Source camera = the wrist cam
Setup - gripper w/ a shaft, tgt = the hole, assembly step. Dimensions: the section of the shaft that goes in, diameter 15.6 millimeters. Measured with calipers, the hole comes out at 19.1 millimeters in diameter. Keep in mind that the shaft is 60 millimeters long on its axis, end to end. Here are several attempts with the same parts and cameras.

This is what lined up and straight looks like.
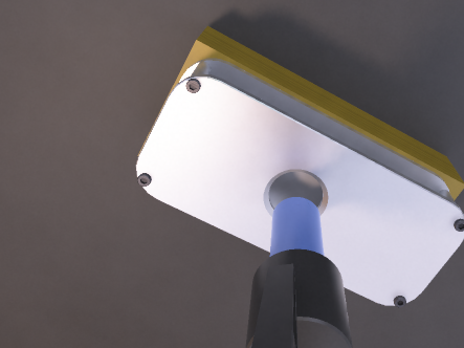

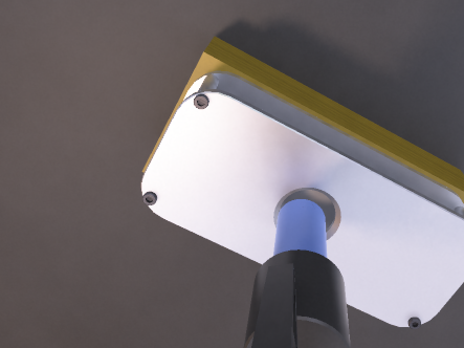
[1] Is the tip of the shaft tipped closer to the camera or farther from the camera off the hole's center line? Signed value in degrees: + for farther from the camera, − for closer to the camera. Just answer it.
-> 1

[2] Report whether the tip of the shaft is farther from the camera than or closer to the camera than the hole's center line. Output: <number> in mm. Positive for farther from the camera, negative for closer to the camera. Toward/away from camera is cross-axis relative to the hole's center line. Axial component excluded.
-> -1.7
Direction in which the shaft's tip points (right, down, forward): [0.04, -0.34, 0.94]

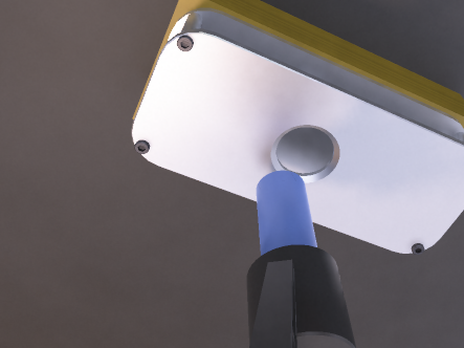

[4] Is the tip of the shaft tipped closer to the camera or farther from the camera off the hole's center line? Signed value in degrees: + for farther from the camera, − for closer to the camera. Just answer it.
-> -5

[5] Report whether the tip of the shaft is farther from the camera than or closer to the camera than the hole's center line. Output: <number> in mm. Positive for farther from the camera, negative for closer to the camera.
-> 5.6
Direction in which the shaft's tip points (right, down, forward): [-0.11, -0.55, 0.83]
